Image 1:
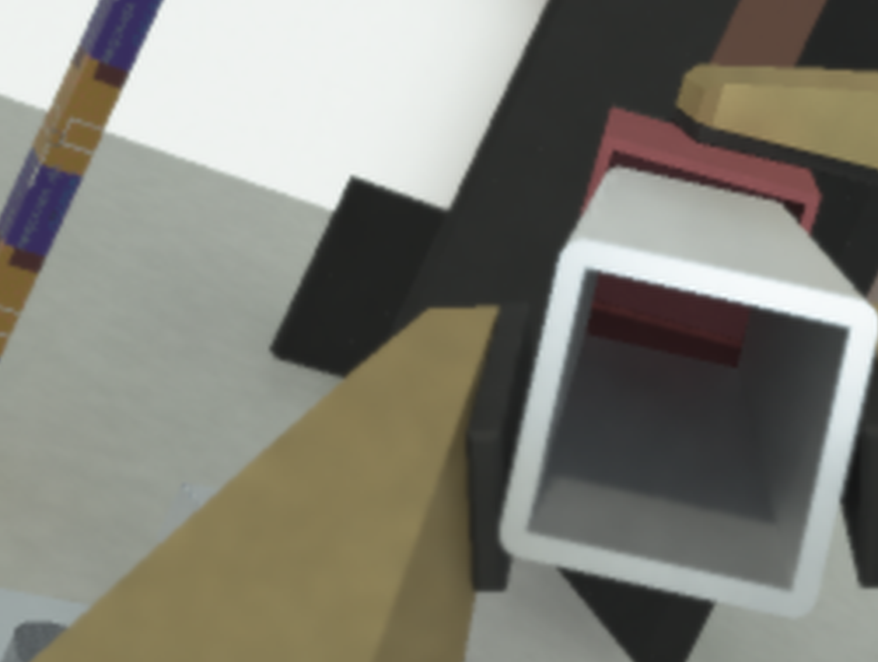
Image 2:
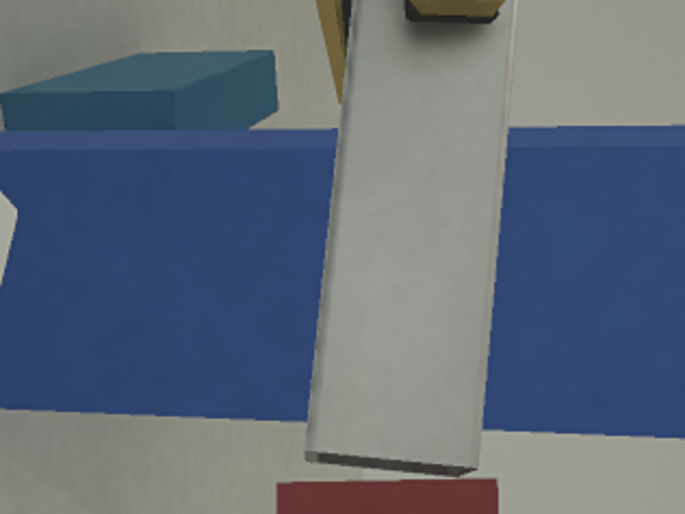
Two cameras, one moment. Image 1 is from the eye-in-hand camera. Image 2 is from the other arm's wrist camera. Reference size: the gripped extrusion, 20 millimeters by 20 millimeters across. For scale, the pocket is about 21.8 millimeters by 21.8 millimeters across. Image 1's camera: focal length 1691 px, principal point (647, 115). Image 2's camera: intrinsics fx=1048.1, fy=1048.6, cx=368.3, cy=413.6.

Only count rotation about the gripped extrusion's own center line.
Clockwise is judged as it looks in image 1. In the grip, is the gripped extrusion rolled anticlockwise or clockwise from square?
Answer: clockwise
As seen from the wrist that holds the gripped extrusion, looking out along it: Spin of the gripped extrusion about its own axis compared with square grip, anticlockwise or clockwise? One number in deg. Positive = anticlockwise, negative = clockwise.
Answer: -13
